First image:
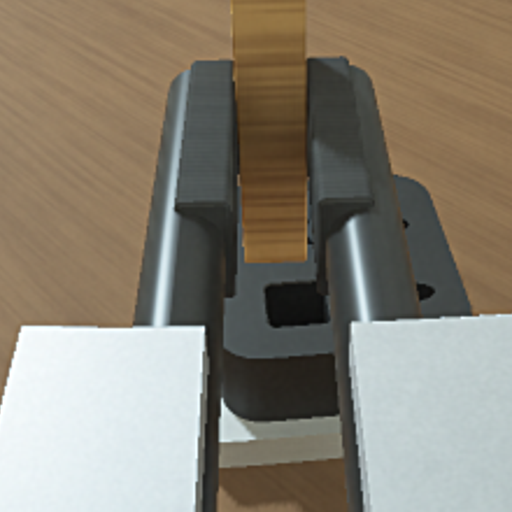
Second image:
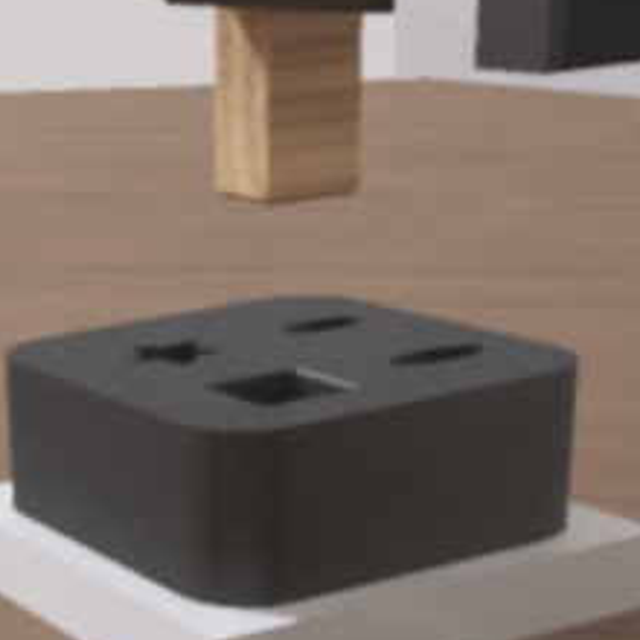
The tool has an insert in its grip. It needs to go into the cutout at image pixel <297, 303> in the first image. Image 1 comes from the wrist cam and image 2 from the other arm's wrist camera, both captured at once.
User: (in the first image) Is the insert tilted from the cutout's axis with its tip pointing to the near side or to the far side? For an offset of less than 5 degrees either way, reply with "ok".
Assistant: ok

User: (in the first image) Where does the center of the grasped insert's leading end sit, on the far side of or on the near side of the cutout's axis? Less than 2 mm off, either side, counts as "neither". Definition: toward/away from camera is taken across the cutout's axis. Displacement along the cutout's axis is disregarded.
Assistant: Near side
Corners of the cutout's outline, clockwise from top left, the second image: (202, 385), (292, 367), (358, 387), (265, 406)
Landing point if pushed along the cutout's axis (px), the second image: (284, 406)

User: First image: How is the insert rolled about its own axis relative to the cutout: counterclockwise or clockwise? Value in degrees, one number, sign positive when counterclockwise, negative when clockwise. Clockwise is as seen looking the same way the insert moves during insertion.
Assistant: -4

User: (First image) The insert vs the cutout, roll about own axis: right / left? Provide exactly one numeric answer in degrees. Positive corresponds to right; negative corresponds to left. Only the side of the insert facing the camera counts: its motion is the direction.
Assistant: -4
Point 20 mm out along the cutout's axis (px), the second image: (280, 222)

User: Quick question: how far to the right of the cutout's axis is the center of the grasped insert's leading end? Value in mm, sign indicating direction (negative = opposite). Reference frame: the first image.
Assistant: -4.3

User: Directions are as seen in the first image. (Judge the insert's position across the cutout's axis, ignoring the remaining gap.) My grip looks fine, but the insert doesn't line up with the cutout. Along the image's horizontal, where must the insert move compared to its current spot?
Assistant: To the right of it.
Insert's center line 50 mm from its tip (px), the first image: (268, 14)
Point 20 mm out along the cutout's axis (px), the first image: (296, 234)
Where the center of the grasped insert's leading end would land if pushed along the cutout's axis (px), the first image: (277, 331)
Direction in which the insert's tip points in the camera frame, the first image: [0.03, 0.84, 0.54]
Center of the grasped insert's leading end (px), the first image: (275, 245)
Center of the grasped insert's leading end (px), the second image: (286, 195)
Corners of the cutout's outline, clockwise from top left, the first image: (264, 284), (323, 279), (331, 322), (269, 327)
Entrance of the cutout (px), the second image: (279, 386)
